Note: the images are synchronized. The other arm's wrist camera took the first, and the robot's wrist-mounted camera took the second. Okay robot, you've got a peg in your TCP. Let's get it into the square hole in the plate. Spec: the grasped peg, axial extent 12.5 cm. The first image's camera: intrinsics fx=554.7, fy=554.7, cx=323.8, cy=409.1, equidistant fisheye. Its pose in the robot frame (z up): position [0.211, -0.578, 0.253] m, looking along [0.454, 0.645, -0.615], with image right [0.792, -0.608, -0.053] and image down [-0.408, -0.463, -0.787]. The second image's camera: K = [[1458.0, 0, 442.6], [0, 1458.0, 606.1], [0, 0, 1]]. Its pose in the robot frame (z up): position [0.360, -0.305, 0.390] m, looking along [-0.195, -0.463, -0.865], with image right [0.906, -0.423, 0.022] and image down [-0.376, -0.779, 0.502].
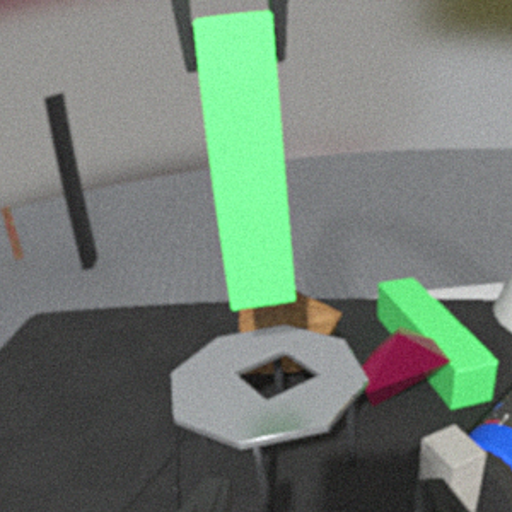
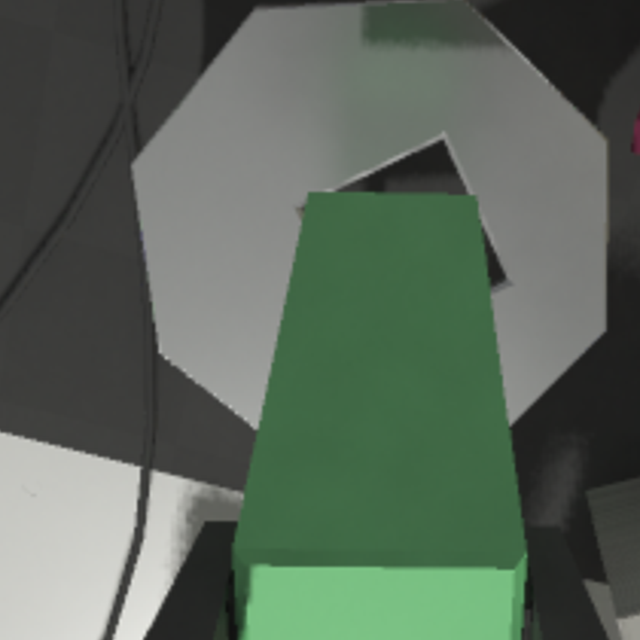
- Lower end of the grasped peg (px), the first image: x=260, y=293
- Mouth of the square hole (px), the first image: x=276, y=372
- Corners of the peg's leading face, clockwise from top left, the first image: x=231, y=285, x=284, y=277, x=292, y=301, x=234, y=310
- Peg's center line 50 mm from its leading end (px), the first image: x=248, y=190
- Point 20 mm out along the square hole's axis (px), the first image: x=272, y=337
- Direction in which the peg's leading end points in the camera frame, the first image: [0.05, 0.77, 0.63]
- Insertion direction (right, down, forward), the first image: [0.05, 0.79, 0.61]
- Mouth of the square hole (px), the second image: x=405, y=245
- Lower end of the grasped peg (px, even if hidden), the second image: x=392, y=272
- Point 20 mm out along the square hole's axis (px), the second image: x=405, y=276
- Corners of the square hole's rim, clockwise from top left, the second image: x=300, y=208, x=443, y=139, x=508, y=281, x=370, y=345
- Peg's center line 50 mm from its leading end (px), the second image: x=388, y=386
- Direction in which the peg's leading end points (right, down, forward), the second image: [-0.02, -0.52, 0.85]
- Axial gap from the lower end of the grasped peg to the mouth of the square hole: 40.3 mm
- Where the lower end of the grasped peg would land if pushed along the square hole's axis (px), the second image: x=393, y=210
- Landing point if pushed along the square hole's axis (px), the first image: x=270, y=365
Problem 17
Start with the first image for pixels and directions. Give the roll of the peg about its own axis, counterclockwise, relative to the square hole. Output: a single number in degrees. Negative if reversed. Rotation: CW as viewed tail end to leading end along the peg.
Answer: -27
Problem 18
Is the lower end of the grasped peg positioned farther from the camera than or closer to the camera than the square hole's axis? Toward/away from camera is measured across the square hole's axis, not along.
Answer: Farther
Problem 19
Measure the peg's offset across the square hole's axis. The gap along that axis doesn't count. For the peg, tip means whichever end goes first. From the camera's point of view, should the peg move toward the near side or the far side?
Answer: Toward the near side.
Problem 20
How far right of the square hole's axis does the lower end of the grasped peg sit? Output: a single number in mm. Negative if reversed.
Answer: -2.8
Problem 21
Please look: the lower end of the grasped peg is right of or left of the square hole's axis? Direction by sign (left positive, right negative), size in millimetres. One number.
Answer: +2.8
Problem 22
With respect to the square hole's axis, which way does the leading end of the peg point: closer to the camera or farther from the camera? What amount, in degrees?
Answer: Farther, 1°
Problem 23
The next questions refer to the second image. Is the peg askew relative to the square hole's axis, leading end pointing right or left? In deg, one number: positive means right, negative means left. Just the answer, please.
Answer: 0
